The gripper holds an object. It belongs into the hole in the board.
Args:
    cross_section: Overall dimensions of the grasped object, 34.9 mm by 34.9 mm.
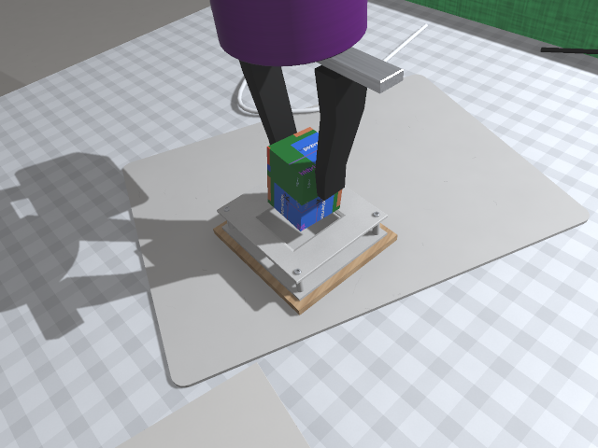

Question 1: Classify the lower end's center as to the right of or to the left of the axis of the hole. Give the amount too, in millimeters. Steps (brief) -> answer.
Lower end at (303, 205), hole at (297, 215)
Gap along the axis ≈ 8.7 mm
Pushed straight in, it lands at (304, 214)
Its miss has a component of 7.1 px to the right
Scale that way ≈ 1.44 px/mm
Offset = 7.1 / 1.44 = 4.9 mm
Answer: 4.9 mm right
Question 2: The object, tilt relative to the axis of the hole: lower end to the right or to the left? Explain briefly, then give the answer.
Lower end at (303, 205)
30 mm back along its center line: (305, 171)
If it were straight, that would be at (299, 171)
The difference has a component of 6.2 px to the right
At about 1.57 px/mm, that's 6.2 / 1.57 = 3.9 mm
Its upper end leans asin(3.9 / 30) = 7° that way, so its lower end points to the left
Answer: left
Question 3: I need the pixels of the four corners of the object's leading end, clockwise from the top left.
(267, 202), (306, 181), (339, 208), (300, 231)
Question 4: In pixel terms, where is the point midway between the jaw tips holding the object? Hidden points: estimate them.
(308, 175)
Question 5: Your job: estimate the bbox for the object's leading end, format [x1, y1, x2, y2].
[267, 181, 339, 231]
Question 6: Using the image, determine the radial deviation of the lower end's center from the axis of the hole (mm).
4.9
